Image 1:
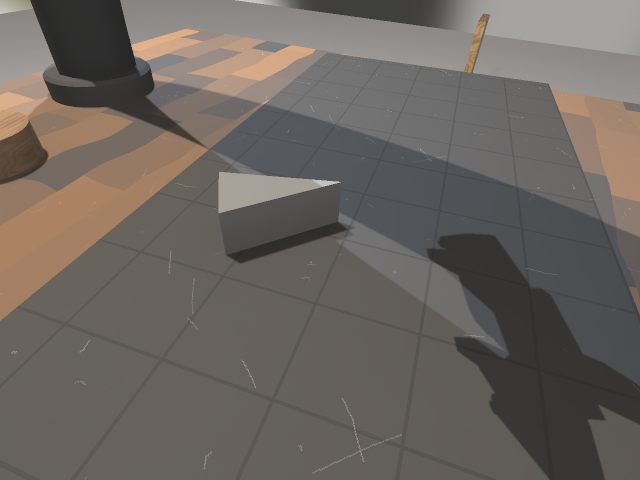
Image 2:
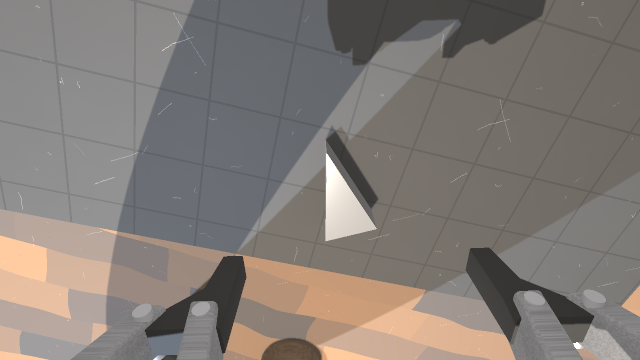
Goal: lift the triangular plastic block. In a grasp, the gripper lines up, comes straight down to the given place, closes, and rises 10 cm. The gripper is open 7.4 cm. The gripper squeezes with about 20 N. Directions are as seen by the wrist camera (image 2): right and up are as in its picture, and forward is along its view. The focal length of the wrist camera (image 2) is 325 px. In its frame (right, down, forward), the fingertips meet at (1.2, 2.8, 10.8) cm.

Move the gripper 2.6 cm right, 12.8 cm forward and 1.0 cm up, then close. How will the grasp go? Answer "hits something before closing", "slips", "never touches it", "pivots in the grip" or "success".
success

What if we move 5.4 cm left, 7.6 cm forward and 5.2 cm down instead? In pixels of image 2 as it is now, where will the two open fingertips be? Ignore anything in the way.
(180, 322) and (311, 318)

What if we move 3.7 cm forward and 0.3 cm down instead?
(264, 251) and (429, 245)
